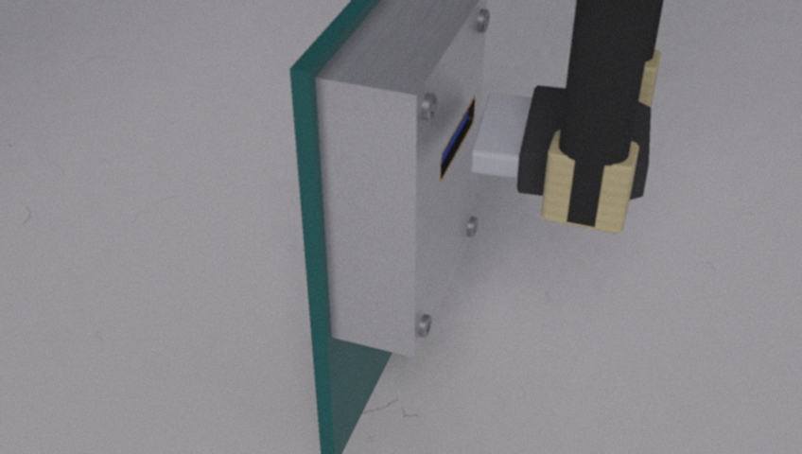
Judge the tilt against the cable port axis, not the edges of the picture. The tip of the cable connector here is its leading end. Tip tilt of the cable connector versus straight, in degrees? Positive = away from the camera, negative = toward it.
-6°
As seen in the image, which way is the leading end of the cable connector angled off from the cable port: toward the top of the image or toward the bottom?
bottom
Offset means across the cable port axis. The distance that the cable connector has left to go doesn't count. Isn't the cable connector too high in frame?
Yes
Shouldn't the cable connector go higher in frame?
No
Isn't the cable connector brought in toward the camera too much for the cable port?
Yes
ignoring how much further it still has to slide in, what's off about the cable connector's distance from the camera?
it's too close
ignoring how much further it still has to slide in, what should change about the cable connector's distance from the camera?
make it farther
